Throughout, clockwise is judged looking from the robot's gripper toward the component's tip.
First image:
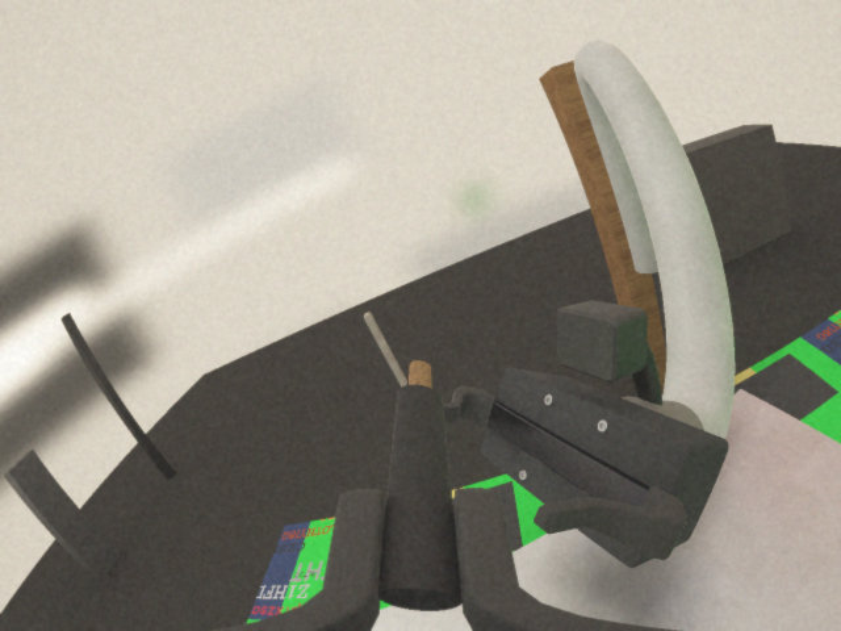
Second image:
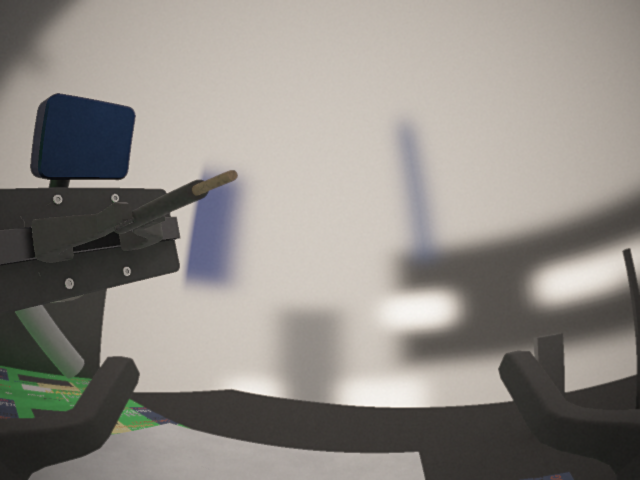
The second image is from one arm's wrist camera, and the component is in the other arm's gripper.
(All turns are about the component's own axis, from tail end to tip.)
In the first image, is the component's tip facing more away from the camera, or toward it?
Away

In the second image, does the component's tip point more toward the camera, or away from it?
Toward

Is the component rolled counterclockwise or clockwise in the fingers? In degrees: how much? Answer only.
Clockwise, 17 deg
